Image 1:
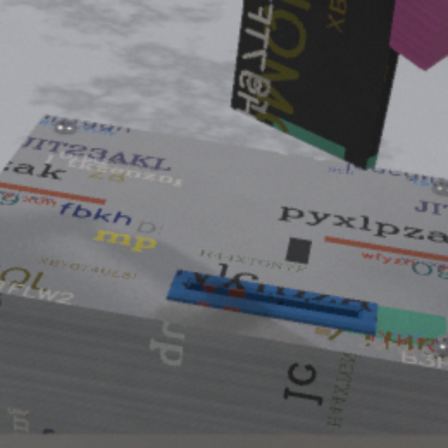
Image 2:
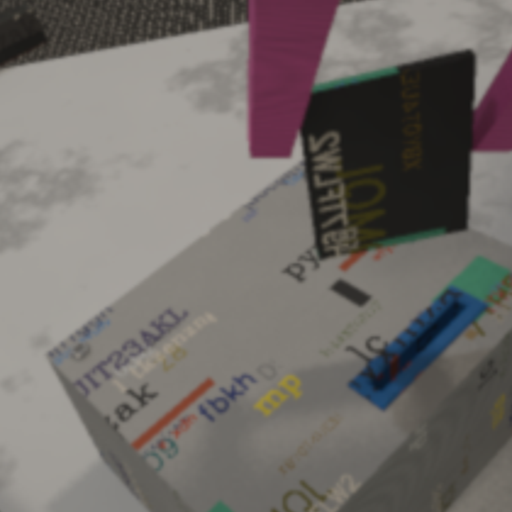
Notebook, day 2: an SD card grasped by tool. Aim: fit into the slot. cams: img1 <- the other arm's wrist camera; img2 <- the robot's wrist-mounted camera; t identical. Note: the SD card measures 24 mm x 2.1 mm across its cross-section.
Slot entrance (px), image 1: (274, 297)
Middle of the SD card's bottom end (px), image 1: (299, 136)
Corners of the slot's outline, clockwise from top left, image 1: (191, 279), (359, 308), (358, 316), (188, 287)
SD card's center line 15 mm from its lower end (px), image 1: (318, 22)
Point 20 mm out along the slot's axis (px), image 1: (296, 165)
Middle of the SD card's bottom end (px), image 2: (390, 242)
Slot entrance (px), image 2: (419, 341)
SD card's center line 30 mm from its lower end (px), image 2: (384, 84)
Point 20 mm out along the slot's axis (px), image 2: (418, 263)
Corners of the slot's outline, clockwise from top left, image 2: (369, 381), (455, 298), (467, 304), (380, 389)
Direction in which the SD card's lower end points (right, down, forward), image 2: [0.23, 0.74, 0.64]
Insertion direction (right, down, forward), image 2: [0.23, 0.74, 0.64]
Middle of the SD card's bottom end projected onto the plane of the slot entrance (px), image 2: (394, 328)
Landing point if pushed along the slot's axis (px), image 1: (276, 280)
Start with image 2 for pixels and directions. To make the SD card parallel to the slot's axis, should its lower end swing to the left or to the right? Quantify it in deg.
0.0°
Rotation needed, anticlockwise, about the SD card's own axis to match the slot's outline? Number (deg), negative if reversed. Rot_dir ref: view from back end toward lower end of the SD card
35.8
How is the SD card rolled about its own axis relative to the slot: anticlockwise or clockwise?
Clockwise
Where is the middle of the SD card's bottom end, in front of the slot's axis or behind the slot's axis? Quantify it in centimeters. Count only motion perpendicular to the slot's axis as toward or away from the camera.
Behind, 0.30 cm
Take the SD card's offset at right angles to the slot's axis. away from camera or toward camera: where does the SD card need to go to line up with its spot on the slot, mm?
toward camera, 3.0 mm
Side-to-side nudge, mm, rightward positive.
4.2 mm
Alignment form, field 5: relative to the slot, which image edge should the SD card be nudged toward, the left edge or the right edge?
Right edge
